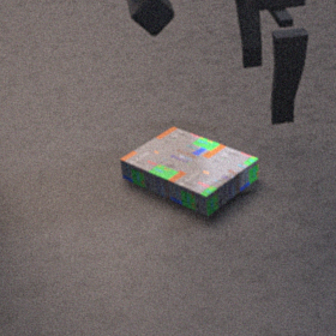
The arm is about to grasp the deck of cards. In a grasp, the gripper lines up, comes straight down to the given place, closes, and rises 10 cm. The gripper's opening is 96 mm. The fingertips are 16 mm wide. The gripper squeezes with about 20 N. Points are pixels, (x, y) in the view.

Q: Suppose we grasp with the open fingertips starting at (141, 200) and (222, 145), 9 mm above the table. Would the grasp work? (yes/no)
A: yes
